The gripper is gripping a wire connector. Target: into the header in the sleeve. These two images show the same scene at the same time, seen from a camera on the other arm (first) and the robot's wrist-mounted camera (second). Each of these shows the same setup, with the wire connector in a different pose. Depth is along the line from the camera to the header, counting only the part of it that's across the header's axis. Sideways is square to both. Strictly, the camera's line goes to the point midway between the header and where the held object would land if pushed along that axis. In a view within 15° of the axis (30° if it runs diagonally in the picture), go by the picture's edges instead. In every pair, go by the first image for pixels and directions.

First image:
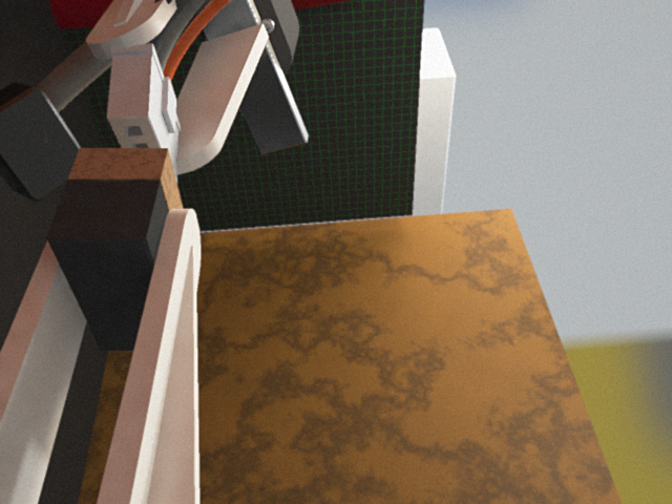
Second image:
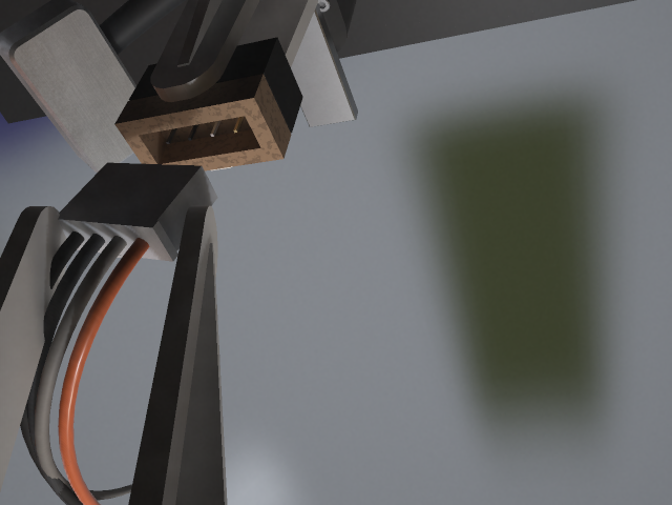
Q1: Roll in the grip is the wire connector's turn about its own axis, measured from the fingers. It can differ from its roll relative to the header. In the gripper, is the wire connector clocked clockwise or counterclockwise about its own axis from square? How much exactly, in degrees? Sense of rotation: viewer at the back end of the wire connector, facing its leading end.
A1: counterclockwise, 18°
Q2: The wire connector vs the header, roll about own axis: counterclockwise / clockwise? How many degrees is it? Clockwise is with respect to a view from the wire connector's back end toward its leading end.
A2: clockwise, 1°
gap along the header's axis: 13.0 mm

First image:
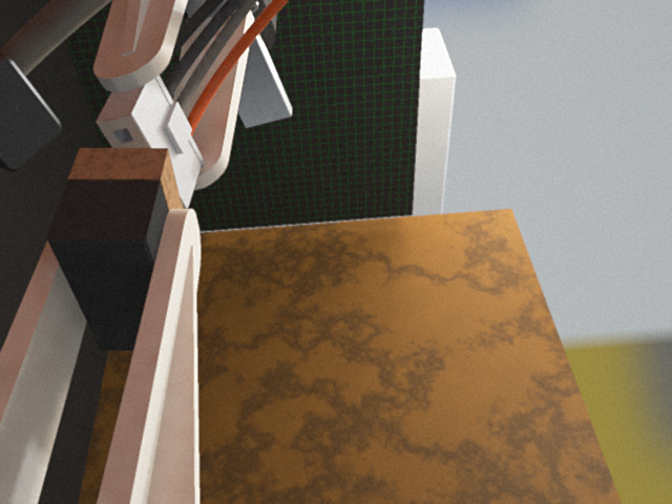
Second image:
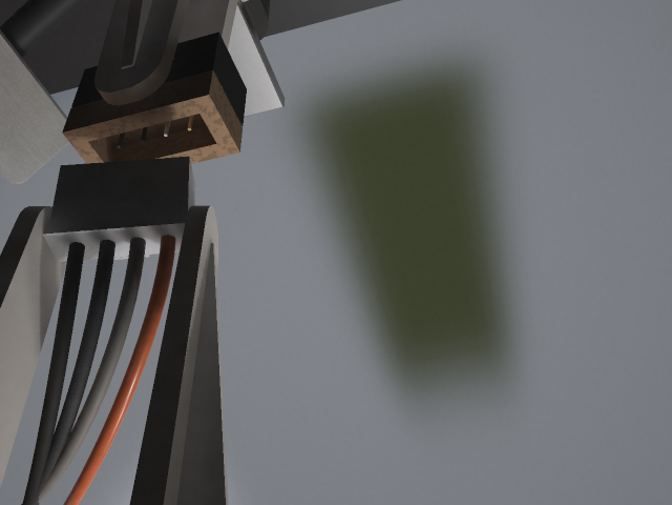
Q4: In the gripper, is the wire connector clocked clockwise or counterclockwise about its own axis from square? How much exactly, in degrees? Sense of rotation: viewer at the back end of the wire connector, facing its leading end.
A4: 0°
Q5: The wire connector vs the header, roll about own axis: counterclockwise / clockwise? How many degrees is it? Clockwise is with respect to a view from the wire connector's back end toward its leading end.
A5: clockwise, 17°
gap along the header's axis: 10.4 mm

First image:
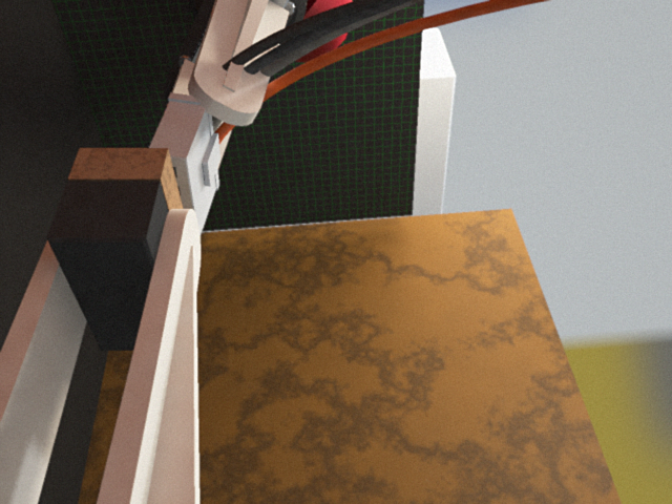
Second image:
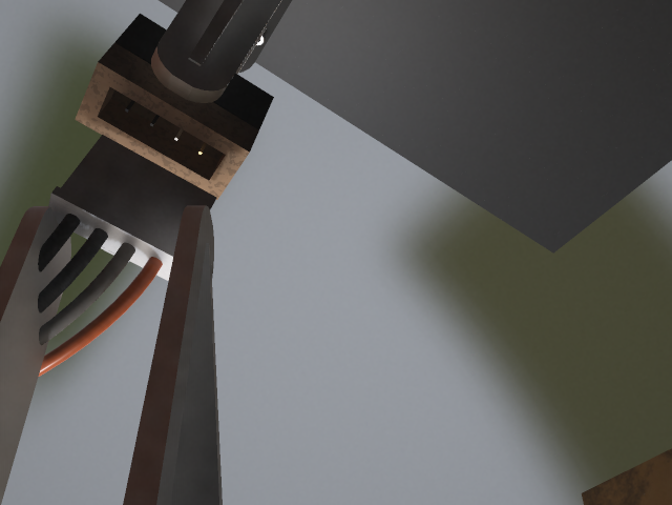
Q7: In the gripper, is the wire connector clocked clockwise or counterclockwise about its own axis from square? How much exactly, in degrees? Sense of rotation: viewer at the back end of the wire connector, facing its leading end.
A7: clockwise, 27°
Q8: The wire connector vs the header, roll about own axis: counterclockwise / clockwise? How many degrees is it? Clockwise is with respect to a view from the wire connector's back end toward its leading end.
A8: counterclockwise, 4°
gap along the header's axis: 7.2 mm

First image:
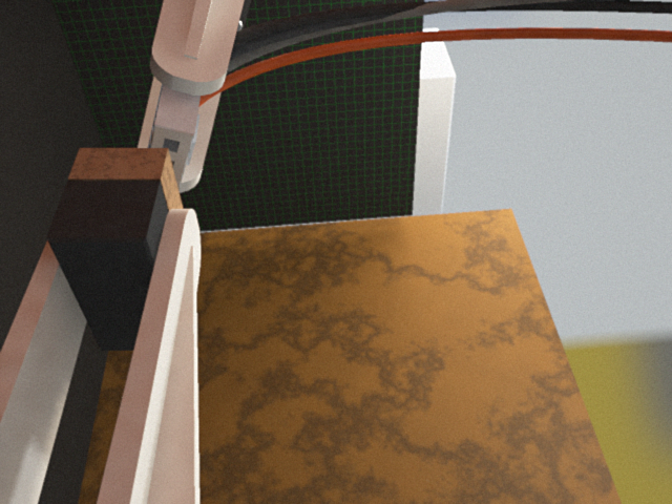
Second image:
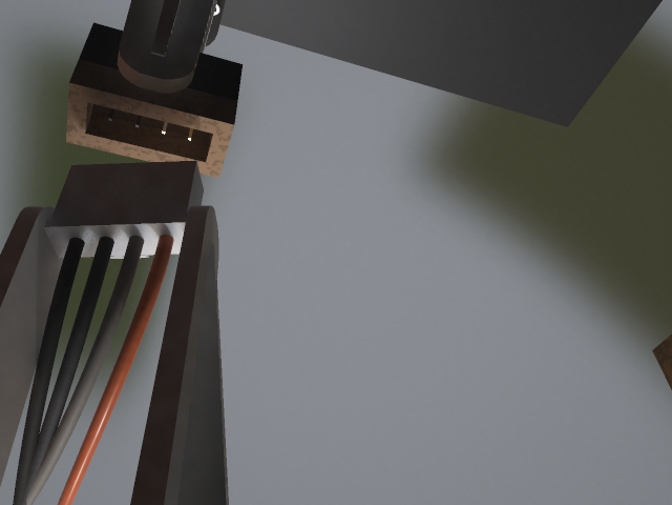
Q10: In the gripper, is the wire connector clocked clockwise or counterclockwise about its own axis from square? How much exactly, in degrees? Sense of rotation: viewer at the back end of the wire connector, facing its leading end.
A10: counterclockwise, 2°
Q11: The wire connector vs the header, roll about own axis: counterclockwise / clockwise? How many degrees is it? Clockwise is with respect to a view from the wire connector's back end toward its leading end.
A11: counterclockwise, 21°
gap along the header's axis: 12.0 mm

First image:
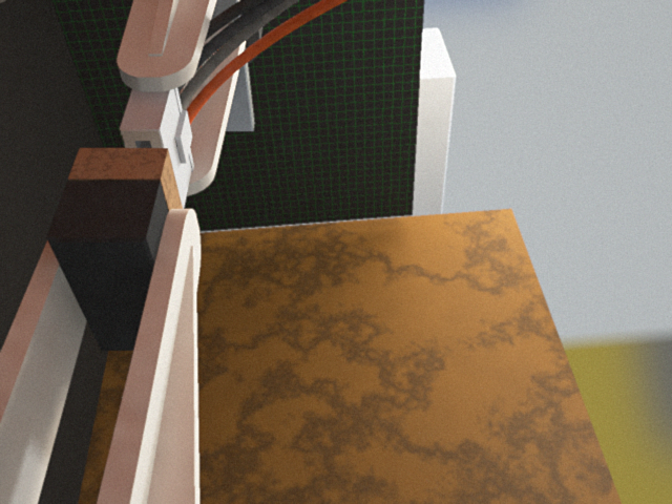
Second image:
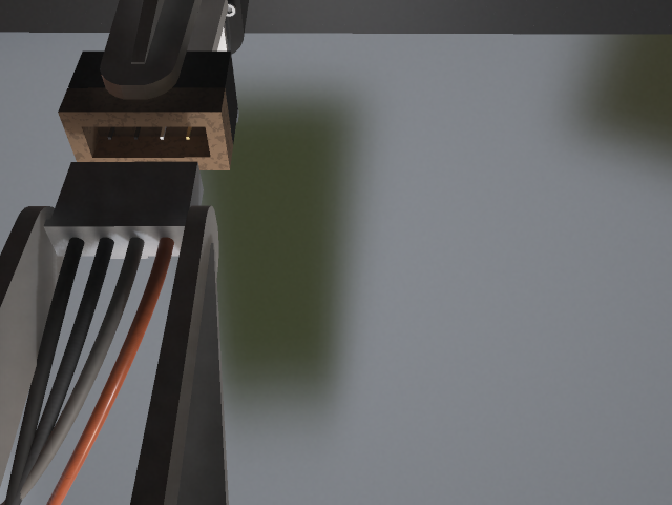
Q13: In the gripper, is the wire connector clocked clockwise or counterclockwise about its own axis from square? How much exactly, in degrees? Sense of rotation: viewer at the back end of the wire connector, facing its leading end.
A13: 0°
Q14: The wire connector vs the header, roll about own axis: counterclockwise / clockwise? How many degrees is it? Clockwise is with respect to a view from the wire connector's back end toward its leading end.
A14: 0°
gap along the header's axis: 10.9 mm

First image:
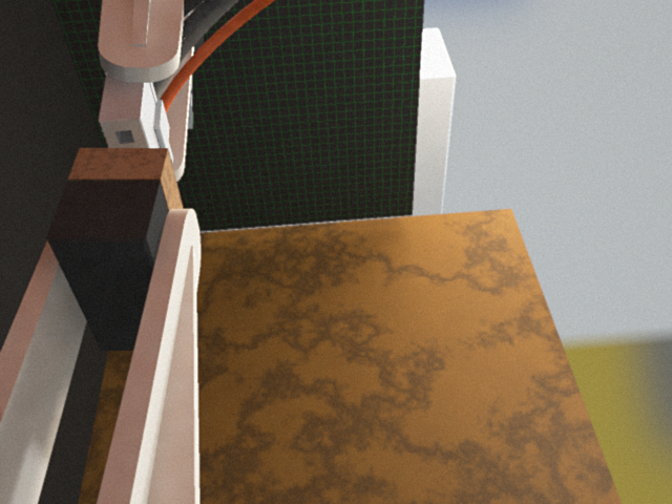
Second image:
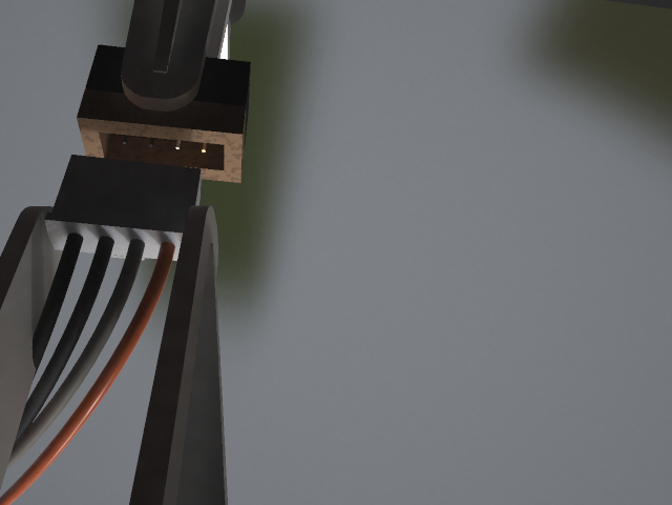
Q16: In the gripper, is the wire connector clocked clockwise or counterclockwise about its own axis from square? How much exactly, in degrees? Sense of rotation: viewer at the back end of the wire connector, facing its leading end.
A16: clockwise, 9°
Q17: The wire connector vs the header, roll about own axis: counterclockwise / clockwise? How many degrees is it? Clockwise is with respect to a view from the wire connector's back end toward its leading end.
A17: clockwise, 2°
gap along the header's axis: 9.4 mm
